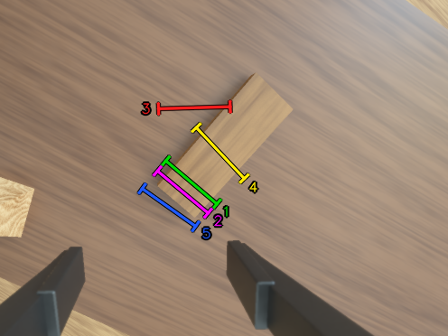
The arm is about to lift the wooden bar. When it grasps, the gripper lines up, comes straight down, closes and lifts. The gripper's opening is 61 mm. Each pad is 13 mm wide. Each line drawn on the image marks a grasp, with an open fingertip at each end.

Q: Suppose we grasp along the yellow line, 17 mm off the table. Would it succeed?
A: No
